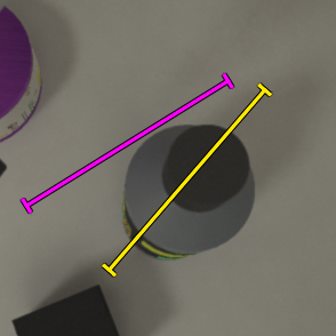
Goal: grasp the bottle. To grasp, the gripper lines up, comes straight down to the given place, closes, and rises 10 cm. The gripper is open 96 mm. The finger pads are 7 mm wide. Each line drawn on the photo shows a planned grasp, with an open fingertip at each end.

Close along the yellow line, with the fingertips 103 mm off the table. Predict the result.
It's held firmly, and lifts cleanly.
